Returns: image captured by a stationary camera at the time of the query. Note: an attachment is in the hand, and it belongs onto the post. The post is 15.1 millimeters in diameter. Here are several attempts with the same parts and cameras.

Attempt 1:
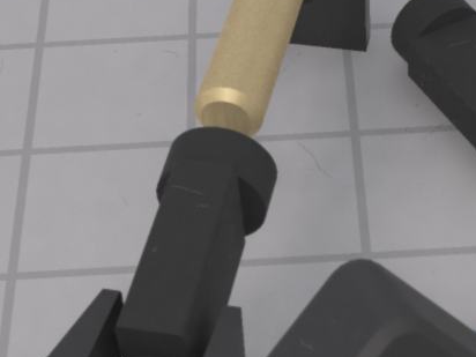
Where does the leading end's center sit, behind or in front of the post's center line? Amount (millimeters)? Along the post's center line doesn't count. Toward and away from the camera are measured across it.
1 mm in front
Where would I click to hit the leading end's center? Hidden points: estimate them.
[223, 163]
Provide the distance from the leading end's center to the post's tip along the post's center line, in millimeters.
13

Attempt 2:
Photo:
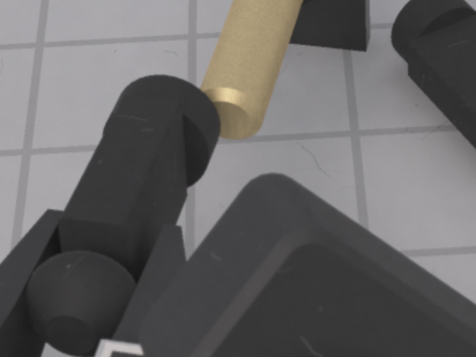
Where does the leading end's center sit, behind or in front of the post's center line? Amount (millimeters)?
4 mm behind
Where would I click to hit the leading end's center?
[168, 119]
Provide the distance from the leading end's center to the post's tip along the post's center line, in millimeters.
2

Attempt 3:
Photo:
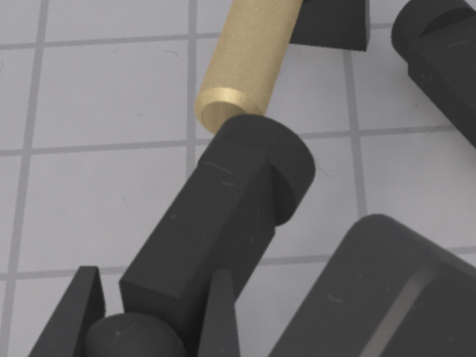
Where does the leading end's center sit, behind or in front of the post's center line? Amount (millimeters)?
3 mm behind
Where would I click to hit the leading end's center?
[266, 154]
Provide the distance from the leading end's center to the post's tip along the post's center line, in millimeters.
2

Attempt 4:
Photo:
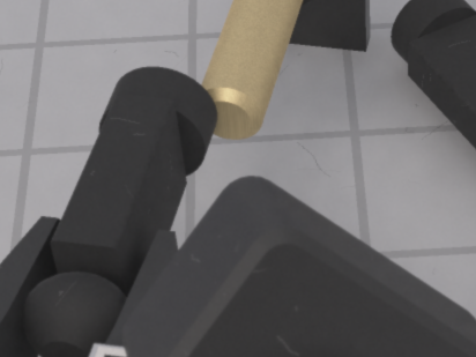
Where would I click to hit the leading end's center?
[165, 106]
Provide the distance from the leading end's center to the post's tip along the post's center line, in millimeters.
0

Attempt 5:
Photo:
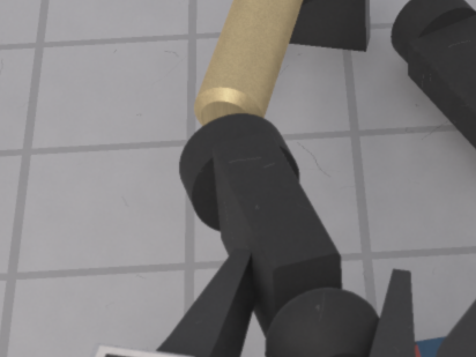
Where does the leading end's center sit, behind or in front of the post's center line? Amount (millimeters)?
1 mm behind
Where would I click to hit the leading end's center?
[231, 159]
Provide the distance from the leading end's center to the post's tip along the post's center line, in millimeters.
9

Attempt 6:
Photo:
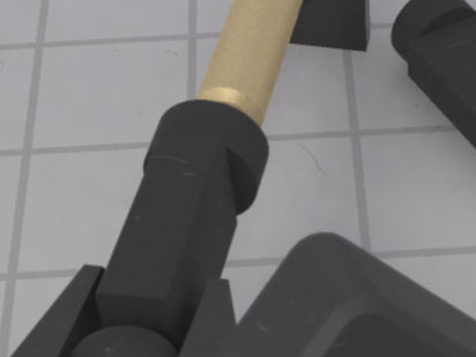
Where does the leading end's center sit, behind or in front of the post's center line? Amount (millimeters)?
12 mm in front
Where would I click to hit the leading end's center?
[213, 141]
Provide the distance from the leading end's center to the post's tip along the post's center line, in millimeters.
18

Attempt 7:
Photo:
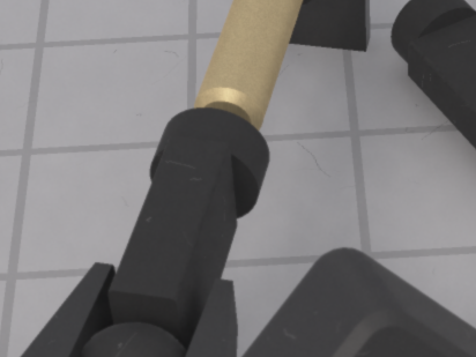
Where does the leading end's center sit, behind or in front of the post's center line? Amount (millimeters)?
0 mm
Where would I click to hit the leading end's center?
[216, 146]
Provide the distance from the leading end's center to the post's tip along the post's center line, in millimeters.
8

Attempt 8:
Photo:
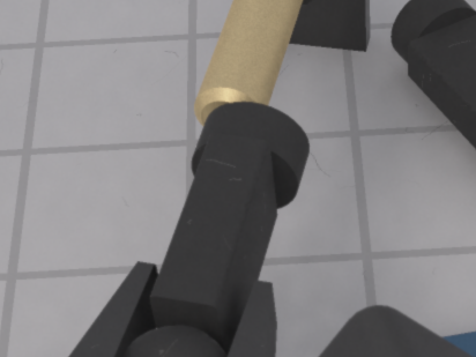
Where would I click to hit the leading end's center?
[257, 137]
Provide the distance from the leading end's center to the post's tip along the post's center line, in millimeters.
3
